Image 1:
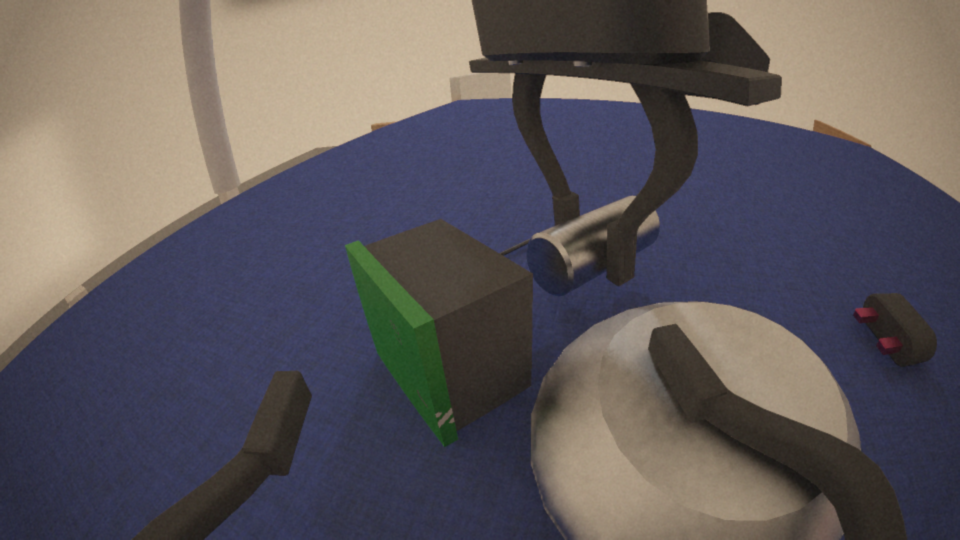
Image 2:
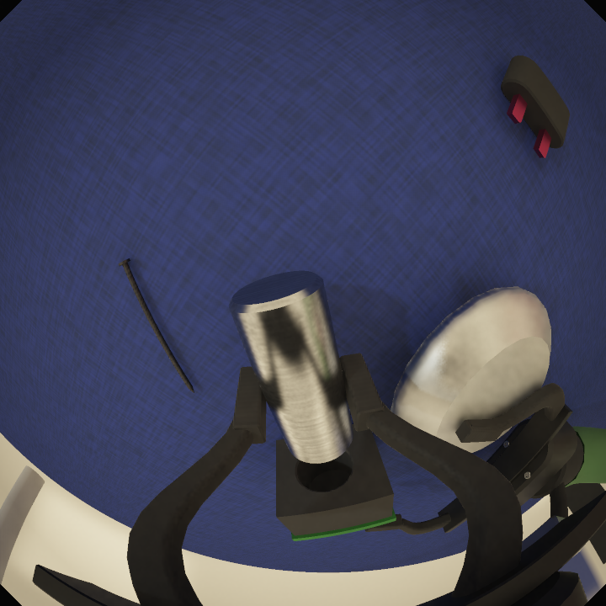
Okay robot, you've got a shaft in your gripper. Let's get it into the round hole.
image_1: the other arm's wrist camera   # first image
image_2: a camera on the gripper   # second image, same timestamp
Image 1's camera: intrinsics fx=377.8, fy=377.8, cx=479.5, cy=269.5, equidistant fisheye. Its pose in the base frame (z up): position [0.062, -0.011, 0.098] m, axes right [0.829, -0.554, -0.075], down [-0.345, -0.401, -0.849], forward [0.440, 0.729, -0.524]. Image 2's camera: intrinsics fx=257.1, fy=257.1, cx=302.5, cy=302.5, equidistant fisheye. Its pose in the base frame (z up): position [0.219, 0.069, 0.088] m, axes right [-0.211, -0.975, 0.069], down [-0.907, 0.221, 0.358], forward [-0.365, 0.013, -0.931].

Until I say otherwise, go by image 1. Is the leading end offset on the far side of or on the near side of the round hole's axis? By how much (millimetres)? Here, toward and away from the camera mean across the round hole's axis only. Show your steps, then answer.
Image 1: leading end at (546,266), round hole at (482,299)
Image 2: leading end at (320,437), round hole at (324,466)
Let g be the gap along the axis, d the offset away from image 1's camera, and s the offset downward in image 1
s ≈ -0.7 mm
In image 1 it looks 25.9 mm out along the axis: 0.9 g - 0.43 d = 25.9
In image 2 it looks 10.9 mm out along the axis: 0.53 g + 0.64 d + 0.55 s = 10.9
Solving: g = 26.7 mm, d = -4.4 mm
So: 4.4 mm to the near side
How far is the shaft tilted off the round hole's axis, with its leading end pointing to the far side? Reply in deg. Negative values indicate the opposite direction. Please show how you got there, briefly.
Leading end at (546,266)
30 mm back along its center line: (598,240)
If it were straight, that would be at (598,240)
The difference has a component of 0.0 px to the near side
At about 1.72 px/mm, that's 0.0 / 1.72 = 0.0 mm
Its tail end leans asin(0.0 / 30) = 0° that way
So: 0
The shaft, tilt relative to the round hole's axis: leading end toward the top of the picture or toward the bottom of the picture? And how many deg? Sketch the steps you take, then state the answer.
Leading end at (546,266)
30 mm back along its center line: (598,240)
If it were straight, that would be at (598,240)
The difference has a component of 0.0 px toward the bottom of the picture
At about 2.46 px/mm, that's 0.0 / 2.46 = 0.0 mm
Its tail end leans asin(0.0 / 30) = 0° that way
So: 0 deg
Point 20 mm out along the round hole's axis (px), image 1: (527,277)
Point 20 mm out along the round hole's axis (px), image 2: (315,442)
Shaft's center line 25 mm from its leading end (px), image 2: (305,390)
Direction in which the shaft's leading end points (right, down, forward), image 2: [0.23, 0.90, 0.36]
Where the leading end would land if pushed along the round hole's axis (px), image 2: (331,471)
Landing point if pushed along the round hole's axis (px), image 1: (486,294)
